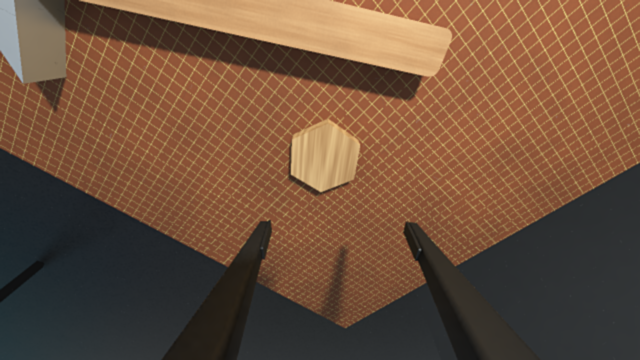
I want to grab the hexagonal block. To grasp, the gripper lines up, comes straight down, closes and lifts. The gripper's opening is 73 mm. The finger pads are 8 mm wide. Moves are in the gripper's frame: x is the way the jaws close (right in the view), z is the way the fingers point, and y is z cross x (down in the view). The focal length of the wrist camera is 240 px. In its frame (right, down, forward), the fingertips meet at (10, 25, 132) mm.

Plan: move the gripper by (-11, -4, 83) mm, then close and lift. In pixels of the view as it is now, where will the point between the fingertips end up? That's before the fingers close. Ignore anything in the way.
(318, 155)

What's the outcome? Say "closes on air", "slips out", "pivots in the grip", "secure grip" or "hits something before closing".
secure grip
